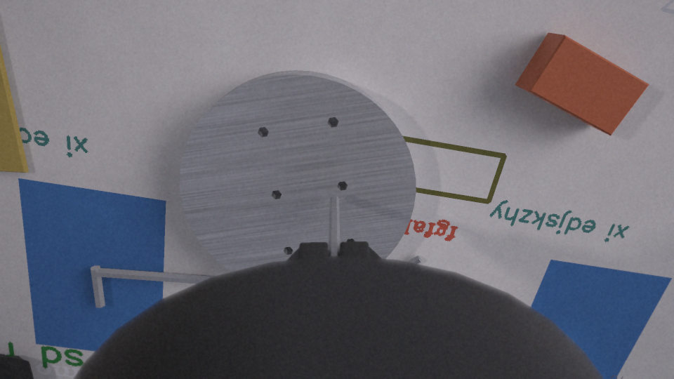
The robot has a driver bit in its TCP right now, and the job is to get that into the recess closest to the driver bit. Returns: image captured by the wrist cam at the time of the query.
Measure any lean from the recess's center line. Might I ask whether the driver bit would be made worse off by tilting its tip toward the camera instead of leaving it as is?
No
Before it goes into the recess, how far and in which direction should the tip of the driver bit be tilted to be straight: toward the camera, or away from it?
2.6° toward the camera
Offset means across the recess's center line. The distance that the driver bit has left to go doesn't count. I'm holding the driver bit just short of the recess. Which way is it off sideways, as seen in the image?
Left.
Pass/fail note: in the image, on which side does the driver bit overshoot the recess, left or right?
Left
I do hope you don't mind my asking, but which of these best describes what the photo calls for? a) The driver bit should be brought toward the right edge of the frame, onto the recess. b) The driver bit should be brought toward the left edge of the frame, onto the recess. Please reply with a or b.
a
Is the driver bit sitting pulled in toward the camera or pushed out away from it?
Pushed out away from the camera, 3 mm.
